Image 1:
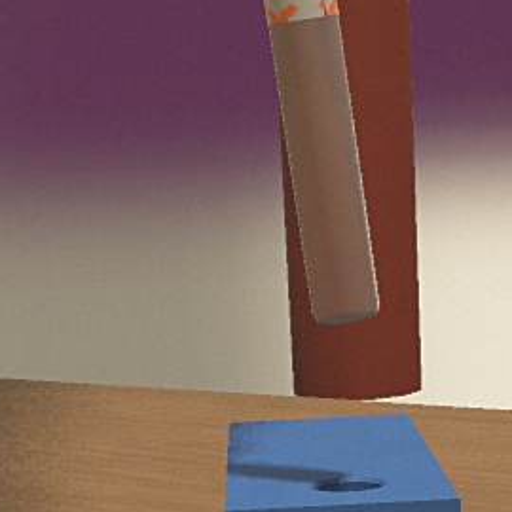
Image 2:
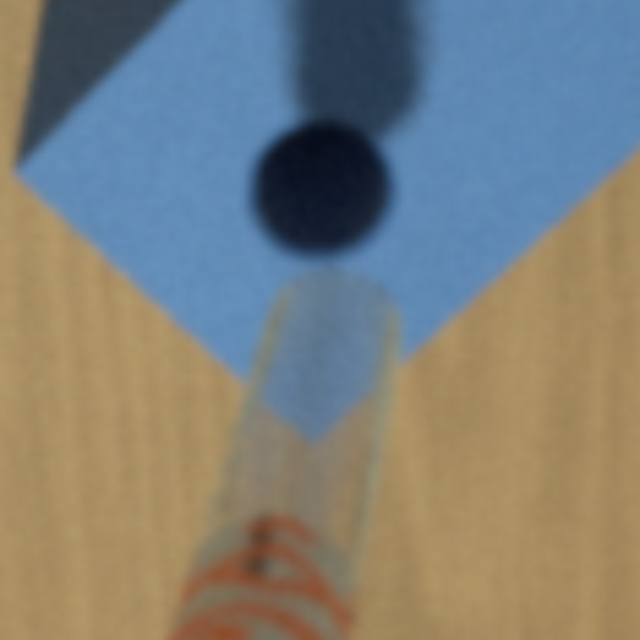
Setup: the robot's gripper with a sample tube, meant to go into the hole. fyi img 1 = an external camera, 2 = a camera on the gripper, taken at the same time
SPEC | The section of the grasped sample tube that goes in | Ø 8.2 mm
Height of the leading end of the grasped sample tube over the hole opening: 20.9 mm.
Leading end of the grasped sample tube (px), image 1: [347, 317]
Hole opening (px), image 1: [347, 484]
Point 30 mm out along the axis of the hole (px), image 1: [336, 241]
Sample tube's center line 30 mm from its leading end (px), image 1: [309, 64]
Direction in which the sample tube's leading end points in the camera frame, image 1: [0.14, 0.93, 0.33]
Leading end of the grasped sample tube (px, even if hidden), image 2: [334, 329]
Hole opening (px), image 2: [321, 190]
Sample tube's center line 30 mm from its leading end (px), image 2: [282, 547]
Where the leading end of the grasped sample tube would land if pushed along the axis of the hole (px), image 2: [320, 208]
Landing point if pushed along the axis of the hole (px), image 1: [354, 485]

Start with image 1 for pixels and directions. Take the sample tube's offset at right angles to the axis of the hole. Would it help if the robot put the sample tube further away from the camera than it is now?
Yes

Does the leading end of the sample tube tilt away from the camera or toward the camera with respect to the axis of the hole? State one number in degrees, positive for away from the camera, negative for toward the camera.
4.9

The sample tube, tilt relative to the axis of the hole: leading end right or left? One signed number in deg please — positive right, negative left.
5.9

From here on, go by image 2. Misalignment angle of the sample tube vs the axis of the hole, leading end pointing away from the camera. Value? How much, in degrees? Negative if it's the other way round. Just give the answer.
2.1

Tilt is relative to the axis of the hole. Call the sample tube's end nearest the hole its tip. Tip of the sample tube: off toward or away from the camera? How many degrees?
Away, 2.1°

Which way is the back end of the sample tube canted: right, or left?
It's canted left.

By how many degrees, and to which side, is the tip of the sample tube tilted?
7.4° to the right
